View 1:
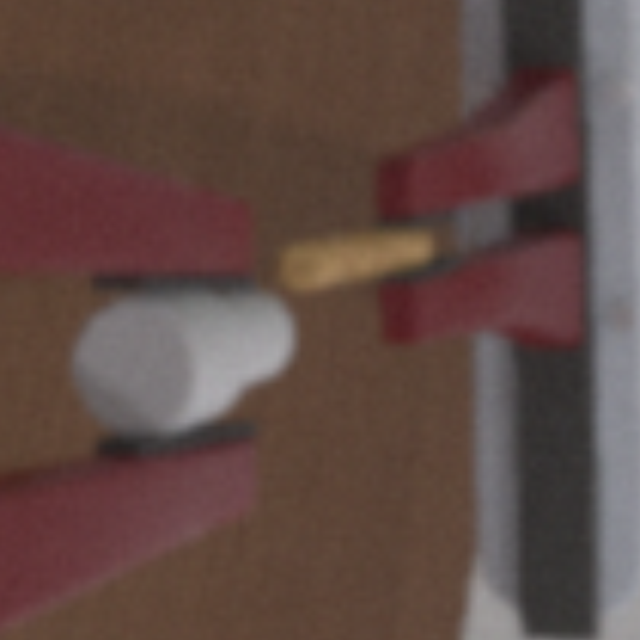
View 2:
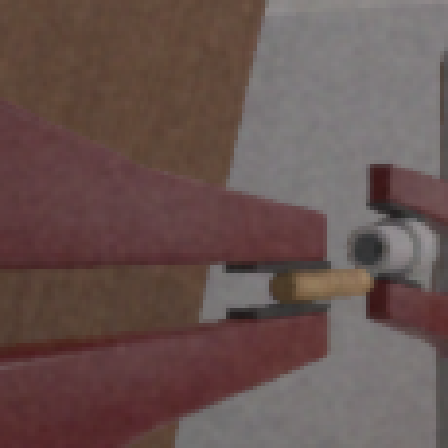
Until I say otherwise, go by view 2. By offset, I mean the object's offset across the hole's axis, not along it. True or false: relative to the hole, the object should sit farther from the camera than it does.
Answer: True
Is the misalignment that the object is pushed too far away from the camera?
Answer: No
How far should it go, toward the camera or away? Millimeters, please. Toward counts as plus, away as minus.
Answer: -0.9 mm
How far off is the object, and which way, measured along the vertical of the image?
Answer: 5.1 mm toward the bottom
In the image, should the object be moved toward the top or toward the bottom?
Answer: Top
